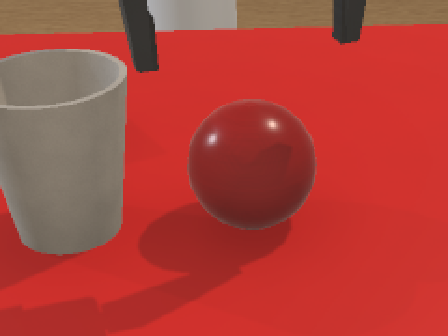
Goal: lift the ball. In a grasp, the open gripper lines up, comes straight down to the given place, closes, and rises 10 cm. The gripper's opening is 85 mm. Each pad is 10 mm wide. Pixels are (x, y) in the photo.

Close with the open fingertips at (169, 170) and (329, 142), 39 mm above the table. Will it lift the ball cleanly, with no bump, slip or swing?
Yes
